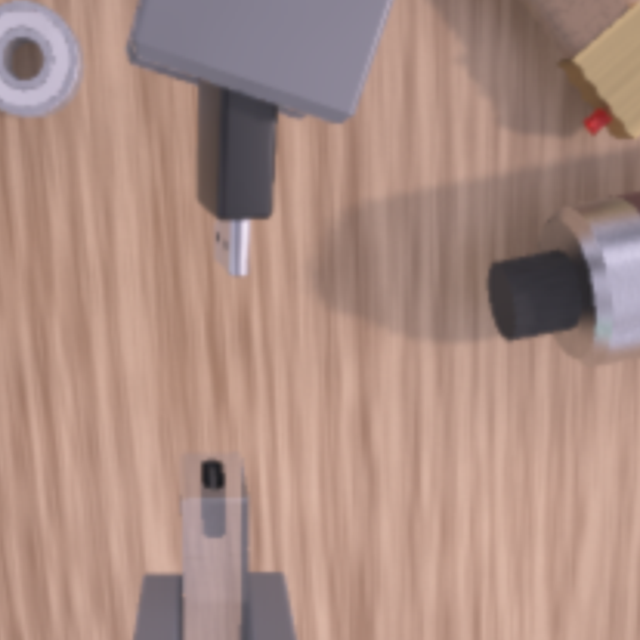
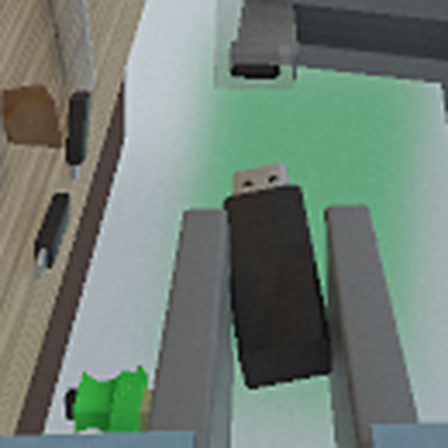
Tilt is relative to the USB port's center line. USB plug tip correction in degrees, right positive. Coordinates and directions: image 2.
4
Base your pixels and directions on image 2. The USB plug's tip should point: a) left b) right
b
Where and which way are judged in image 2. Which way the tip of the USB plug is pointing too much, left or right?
It points too much to the left.
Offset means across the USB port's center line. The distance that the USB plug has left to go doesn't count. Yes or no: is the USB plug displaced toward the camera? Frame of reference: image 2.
Yes
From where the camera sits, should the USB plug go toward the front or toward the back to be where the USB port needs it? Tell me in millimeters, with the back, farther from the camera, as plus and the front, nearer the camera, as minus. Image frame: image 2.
+2.4 mm
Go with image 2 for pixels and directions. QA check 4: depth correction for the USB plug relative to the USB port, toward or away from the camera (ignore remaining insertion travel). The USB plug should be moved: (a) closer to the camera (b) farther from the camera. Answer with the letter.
b
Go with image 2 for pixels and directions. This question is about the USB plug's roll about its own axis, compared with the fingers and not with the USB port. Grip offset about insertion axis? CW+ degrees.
-8°
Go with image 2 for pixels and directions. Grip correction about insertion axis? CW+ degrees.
+8°
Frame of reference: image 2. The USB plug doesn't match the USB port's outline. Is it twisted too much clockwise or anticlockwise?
anticlockwise
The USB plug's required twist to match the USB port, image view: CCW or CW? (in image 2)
CW
